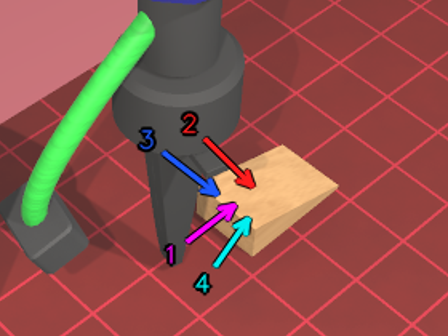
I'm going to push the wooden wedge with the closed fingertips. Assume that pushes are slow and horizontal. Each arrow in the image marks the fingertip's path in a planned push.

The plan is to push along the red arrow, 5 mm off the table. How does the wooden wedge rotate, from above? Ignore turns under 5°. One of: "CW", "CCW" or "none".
CW
